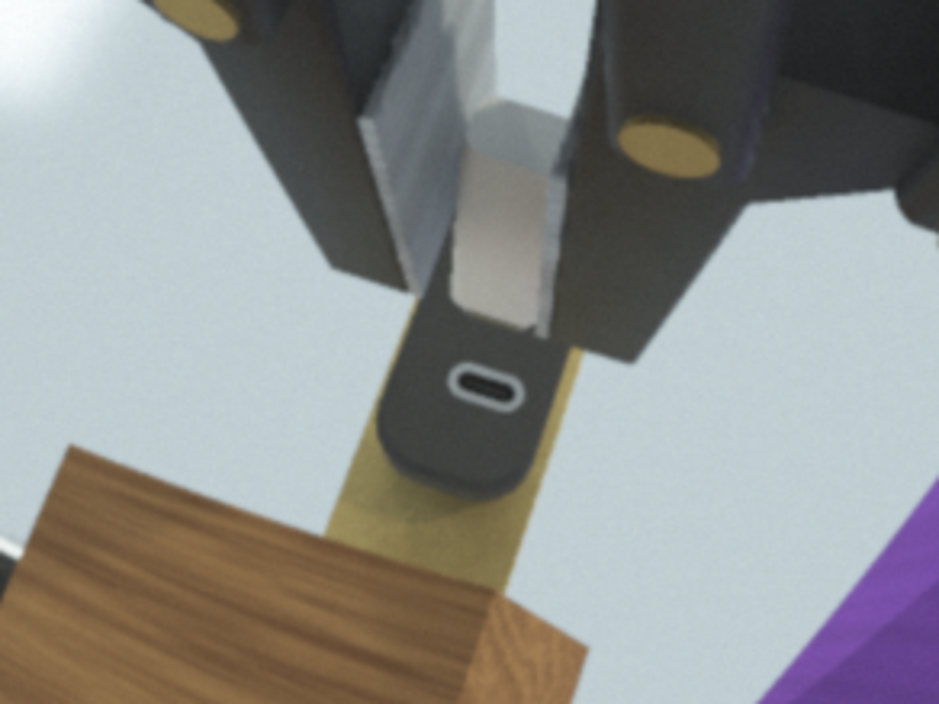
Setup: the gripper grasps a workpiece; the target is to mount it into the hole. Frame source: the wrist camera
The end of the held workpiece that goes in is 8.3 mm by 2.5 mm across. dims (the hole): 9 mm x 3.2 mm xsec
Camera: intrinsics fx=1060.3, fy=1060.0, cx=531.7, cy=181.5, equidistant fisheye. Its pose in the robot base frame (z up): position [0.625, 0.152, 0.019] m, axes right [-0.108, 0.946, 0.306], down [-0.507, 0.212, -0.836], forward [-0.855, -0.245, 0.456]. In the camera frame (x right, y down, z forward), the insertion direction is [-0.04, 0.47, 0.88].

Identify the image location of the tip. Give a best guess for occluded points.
(495, 314)
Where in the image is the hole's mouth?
(486, 387)
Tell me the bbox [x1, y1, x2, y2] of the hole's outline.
[456, 371, 515, 403]
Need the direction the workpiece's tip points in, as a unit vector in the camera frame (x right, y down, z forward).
[-0.09, 0.45, 0.89]
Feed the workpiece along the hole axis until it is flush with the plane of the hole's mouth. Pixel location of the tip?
(493, 388)
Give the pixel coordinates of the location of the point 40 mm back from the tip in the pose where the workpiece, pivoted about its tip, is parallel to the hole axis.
(502, 150)
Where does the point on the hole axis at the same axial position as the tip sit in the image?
(487, 312)
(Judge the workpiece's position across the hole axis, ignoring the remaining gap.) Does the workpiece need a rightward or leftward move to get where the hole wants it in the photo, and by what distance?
Leftward, 1 mm
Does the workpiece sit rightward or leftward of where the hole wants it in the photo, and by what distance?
Rightward, 1 mm
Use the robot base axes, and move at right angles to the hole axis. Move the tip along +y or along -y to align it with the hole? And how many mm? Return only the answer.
-y, 1 mm
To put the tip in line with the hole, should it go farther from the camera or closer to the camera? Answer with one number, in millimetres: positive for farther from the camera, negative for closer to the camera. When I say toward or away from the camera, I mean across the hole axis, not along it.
0
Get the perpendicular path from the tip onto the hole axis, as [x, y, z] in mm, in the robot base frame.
[0.2, -1.0, -0.1]
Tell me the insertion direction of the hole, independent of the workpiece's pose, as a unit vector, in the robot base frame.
[-0.99, -0.16, 0.00]
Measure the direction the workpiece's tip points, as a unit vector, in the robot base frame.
[-0.98, -0.21, 0.00]
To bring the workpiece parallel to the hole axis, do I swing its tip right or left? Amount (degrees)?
right, 3°
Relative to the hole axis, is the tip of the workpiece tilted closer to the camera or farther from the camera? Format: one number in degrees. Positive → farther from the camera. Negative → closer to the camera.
1
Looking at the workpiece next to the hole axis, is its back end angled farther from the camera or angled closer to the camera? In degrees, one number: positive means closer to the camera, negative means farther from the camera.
1
